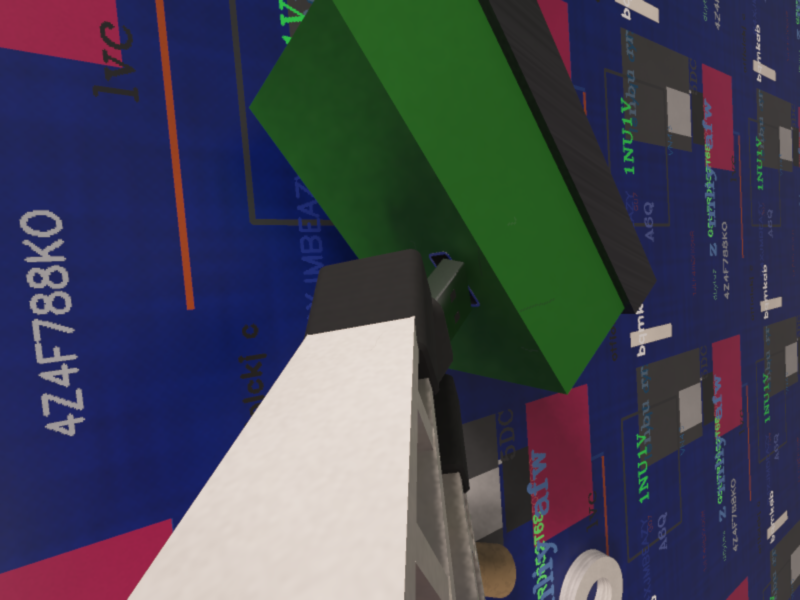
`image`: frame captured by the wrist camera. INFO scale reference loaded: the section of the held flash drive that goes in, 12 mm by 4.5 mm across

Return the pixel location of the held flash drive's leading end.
(458, 284)

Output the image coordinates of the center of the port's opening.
(454, 280)

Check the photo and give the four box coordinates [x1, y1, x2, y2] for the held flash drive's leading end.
[443, 257, 472, 310]

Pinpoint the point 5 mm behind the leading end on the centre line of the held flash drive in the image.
(446, 301)

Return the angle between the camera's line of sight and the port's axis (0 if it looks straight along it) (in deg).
59.0°

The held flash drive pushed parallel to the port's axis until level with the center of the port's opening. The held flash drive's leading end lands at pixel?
(464, 278)

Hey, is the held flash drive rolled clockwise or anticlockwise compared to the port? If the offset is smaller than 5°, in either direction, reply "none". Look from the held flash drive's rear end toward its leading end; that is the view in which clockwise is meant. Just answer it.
Clockwise

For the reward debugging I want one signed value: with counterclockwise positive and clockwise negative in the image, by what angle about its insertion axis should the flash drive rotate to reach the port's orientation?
25.0°

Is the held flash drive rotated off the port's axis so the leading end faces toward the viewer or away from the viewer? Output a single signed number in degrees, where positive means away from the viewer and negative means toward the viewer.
9.5

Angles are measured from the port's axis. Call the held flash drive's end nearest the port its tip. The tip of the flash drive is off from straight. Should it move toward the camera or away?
toward

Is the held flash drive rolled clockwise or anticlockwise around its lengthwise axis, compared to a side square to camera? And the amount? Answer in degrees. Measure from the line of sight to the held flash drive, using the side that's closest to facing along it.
Anticlockwise, 33.9°

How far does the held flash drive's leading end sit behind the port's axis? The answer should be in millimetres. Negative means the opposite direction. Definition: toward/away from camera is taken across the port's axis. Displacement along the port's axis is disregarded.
-3

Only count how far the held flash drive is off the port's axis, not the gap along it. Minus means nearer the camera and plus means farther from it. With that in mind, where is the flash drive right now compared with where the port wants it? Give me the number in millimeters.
-3 mm

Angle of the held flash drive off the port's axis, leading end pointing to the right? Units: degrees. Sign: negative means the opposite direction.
-5.0
